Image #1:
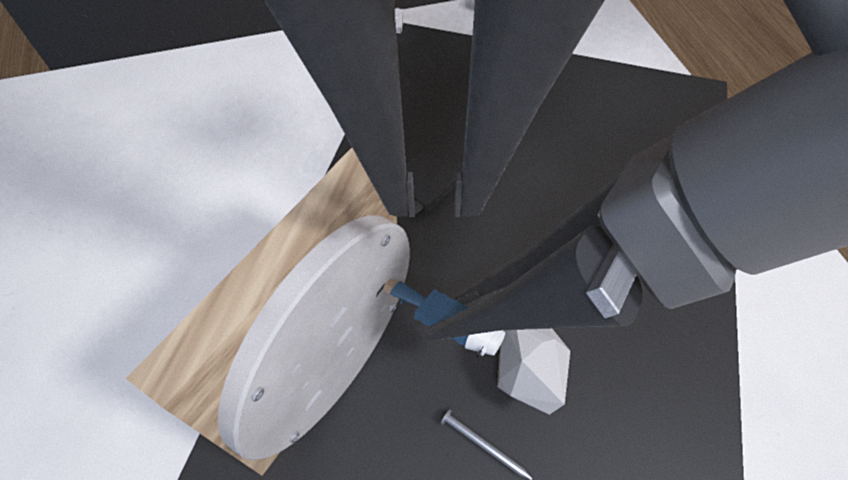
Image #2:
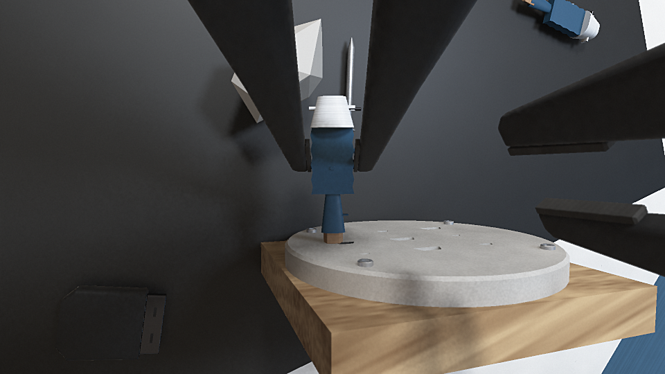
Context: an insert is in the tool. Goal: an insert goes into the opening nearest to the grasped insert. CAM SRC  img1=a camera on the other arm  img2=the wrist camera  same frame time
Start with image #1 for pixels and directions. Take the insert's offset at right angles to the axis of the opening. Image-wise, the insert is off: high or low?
High
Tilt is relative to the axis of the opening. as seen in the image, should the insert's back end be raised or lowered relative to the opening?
it should be lowered.
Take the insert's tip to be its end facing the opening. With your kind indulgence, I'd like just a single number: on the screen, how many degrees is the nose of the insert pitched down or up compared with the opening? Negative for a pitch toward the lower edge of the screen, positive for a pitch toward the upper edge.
-2°
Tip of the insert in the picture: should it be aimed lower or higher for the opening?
higher
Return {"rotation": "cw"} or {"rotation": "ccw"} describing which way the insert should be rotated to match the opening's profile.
{"rotation": "ccw"}
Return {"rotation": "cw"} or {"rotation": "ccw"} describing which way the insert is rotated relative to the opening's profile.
{"rotation": "cw"}
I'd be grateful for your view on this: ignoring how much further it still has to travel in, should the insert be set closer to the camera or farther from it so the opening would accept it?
closer
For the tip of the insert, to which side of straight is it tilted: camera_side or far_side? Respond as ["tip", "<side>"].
["tip", "far_side"]
